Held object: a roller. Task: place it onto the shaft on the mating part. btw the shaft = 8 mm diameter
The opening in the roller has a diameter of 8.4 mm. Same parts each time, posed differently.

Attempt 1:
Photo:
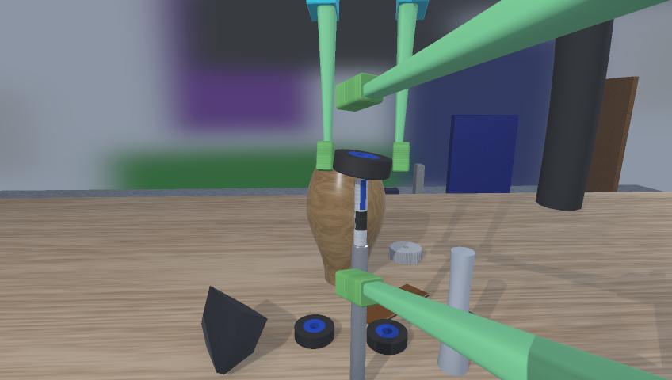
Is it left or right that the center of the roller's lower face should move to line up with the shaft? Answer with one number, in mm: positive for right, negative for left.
0.5
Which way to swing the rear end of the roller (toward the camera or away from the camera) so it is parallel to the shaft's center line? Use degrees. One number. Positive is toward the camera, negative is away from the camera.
-0.6
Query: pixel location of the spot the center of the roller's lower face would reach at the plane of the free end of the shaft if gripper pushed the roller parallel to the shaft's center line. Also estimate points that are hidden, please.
(360, 180)

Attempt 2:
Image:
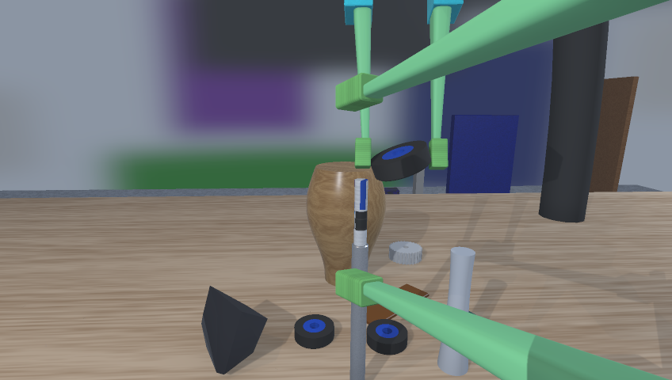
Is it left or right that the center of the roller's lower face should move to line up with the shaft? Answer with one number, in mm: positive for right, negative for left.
-24.3
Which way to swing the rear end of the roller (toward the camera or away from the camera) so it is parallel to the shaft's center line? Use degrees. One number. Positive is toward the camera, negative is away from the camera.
-8.4
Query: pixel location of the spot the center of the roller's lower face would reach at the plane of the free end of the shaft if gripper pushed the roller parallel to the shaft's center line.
(402, 180)
